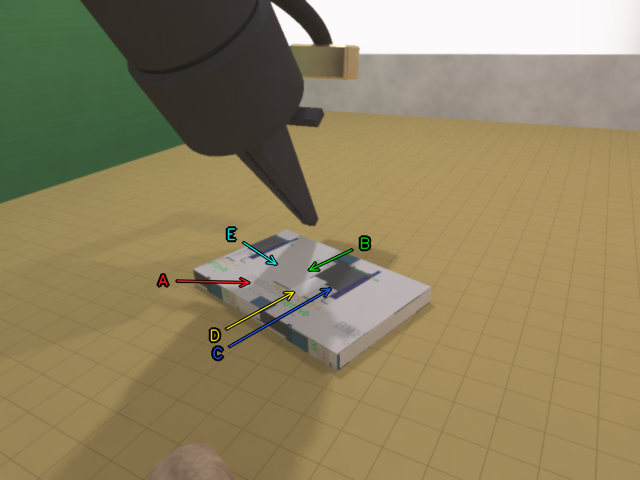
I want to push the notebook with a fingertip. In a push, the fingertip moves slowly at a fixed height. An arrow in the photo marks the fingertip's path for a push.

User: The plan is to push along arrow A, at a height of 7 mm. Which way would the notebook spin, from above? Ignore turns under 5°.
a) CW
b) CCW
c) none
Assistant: a
